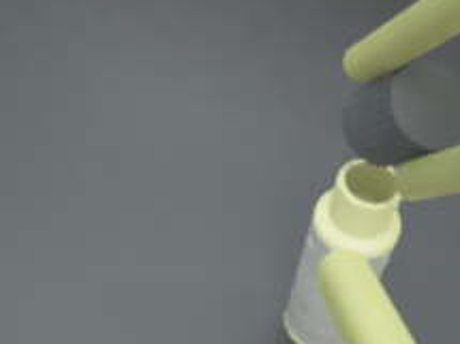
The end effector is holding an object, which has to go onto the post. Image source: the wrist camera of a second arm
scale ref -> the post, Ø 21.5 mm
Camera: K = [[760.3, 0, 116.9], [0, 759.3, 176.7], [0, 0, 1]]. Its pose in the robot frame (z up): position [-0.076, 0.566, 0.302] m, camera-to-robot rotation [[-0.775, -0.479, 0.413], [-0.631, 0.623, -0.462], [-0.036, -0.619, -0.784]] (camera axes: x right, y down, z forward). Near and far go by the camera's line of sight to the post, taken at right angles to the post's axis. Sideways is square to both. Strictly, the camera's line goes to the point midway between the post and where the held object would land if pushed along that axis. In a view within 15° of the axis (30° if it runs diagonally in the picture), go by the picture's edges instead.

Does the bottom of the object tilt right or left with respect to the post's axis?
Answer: Left
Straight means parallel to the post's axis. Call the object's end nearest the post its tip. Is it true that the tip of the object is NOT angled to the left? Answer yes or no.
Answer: no
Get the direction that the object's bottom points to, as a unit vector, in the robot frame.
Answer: [0.52, -0.14, -0.84]
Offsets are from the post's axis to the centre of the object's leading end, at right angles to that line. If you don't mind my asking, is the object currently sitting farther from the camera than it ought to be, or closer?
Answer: farther
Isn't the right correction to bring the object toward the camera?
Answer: Yes
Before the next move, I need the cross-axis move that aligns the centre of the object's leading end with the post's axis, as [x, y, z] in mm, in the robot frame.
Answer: [-4.2, 2.2, 0.0]
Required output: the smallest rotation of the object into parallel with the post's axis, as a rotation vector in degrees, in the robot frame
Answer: [9, 31, 0]
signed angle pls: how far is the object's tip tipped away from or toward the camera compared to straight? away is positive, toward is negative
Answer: +17.1°
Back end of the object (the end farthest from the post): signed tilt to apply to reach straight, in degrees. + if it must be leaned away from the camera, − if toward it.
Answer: 17.1°
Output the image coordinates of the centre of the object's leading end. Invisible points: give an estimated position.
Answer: x=379, y=125
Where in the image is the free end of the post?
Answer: x=370, y=182
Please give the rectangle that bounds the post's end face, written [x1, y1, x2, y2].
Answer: [339, 159, 402, 207]
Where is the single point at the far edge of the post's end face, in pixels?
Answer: x=378, y=161
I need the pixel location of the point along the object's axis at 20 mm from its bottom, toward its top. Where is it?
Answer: x=420, y=108
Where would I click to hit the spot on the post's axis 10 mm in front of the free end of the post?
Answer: x=377, y=163
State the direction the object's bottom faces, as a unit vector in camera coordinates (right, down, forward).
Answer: [-0.28, 0.19, 0.94]
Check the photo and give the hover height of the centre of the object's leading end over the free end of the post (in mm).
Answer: 23.8 mm
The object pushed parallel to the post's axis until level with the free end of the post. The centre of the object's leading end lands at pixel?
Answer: x=362, y=172
